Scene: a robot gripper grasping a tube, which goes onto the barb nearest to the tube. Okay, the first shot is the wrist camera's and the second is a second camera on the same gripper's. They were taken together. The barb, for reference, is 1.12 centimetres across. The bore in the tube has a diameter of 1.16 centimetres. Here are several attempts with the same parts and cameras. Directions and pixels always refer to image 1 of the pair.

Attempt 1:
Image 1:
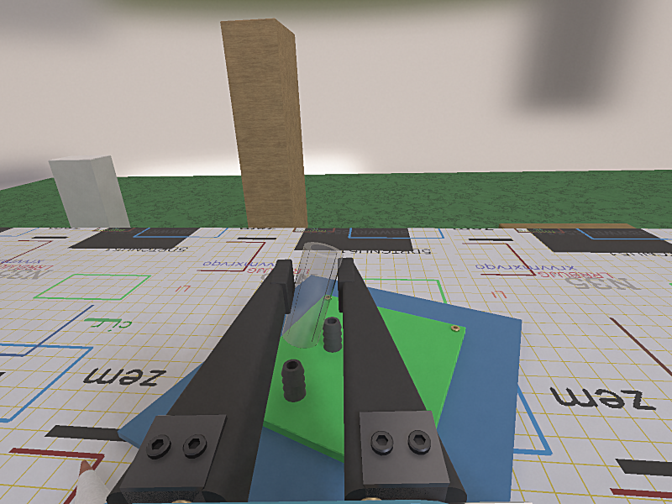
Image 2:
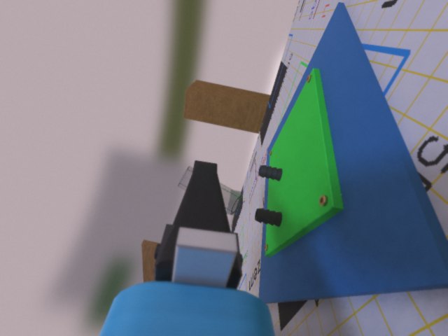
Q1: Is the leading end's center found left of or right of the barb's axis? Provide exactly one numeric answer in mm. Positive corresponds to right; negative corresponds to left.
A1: 5
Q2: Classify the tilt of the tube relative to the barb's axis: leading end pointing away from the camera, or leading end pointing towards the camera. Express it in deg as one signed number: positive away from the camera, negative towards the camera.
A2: -1.6
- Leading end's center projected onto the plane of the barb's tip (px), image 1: (302, 365)
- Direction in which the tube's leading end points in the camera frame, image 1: [-0.26, 0.92, 0.30]

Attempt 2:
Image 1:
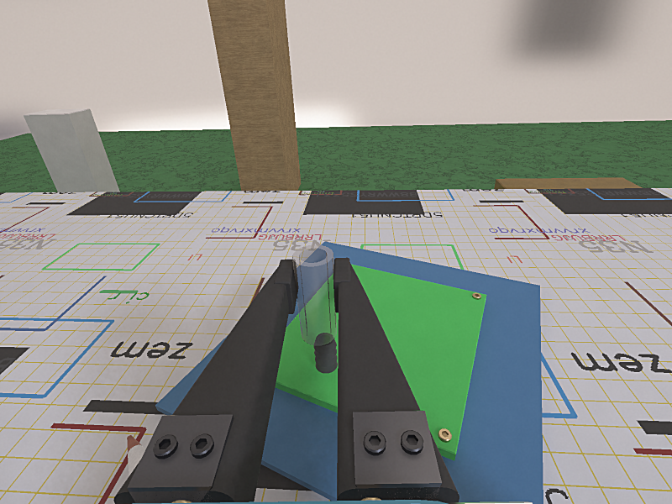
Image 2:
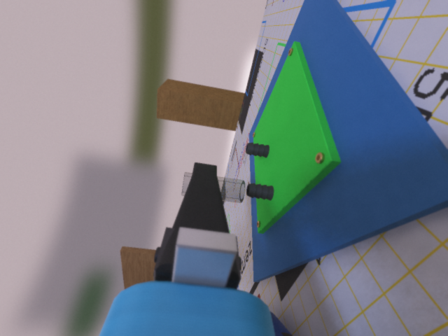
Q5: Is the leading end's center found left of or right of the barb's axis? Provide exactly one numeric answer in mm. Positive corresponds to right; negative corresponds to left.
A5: -2
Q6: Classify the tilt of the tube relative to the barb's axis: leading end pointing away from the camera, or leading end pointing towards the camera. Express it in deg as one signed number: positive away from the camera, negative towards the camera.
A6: 1.0
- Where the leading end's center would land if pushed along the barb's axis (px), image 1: (319, 338)
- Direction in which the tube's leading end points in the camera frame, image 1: [0.03, 0.86, 0.51]

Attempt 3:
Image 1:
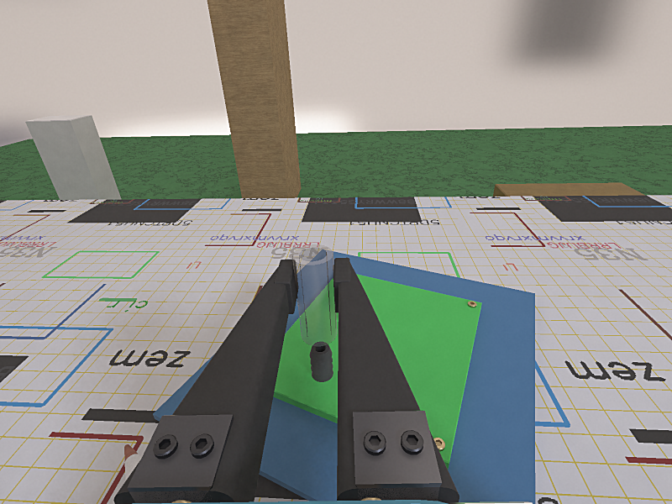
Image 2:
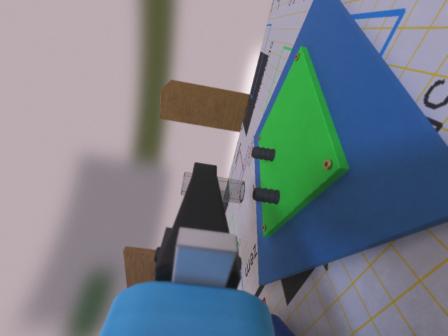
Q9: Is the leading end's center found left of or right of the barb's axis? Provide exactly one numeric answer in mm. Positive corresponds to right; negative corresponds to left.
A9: 0
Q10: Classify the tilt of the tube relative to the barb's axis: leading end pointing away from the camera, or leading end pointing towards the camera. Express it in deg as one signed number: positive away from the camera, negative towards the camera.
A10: 0.0
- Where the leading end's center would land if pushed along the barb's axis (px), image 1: (320, 347)
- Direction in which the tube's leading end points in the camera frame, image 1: [0.03, 0.87, 0.49]

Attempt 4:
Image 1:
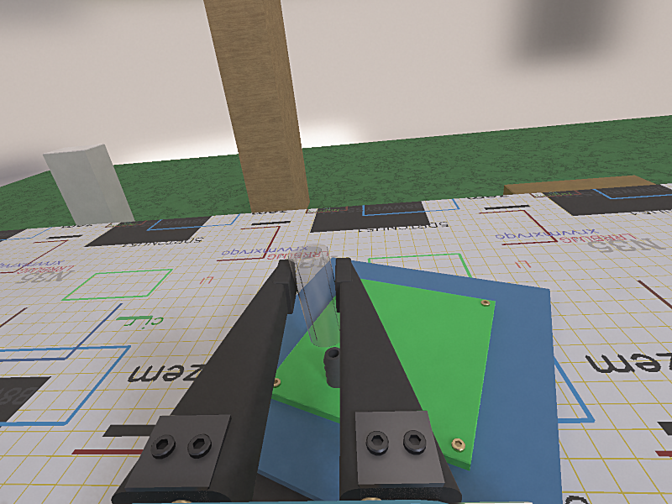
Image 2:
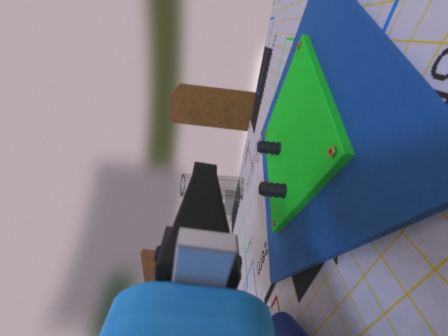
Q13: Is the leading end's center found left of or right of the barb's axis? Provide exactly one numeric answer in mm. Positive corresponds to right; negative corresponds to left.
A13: -1
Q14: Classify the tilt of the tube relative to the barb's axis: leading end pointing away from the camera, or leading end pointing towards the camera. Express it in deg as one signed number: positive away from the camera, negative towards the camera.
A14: -2.8
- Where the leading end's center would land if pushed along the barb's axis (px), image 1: (331, 355)
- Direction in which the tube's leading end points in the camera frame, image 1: [0.18, 0.89, 0.42]

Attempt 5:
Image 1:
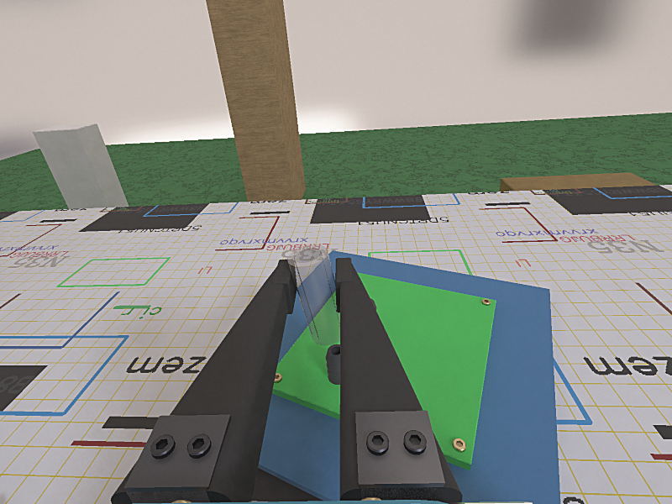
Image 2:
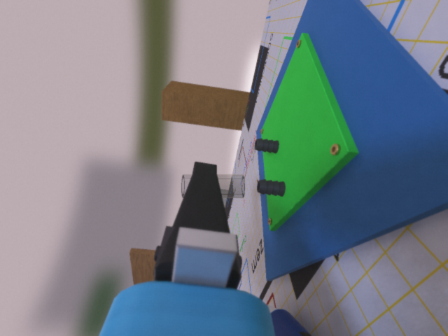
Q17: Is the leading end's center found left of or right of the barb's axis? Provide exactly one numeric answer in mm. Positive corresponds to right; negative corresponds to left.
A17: -2
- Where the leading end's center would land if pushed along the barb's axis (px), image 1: (331, 348)
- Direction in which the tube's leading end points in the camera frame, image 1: [0.19, 0.85, 0.49]
